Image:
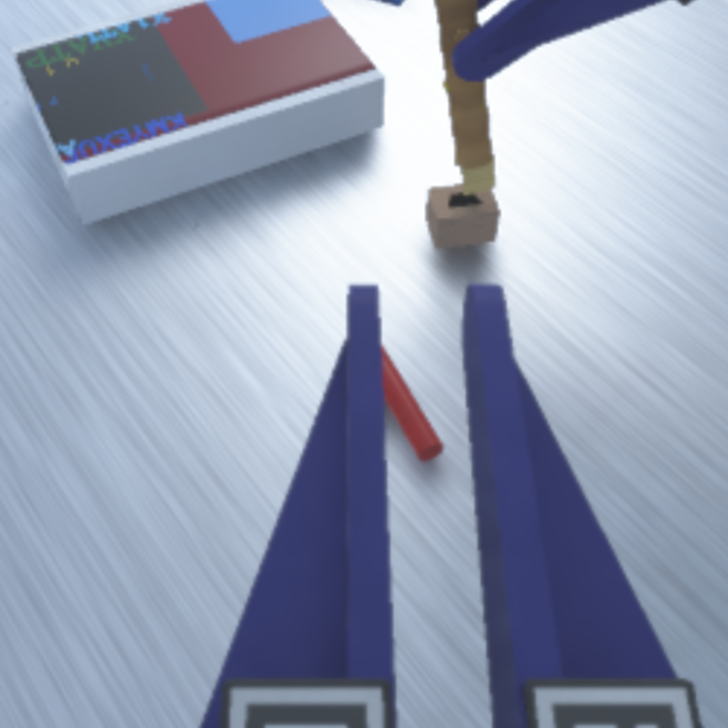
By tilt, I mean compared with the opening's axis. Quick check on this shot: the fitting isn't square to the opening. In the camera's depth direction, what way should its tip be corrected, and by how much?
Away from the camera, 14.7°
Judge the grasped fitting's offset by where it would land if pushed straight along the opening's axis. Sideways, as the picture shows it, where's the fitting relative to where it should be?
Too far right
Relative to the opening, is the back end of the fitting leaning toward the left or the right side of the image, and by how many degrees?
Toward the left side, 12.6 degrees
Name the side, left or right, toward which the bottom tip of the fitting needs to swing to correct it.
left
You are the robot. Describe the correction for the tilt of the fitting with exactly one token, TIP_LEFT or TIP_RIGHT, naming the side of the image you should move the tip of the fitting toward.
TIP_LEFT
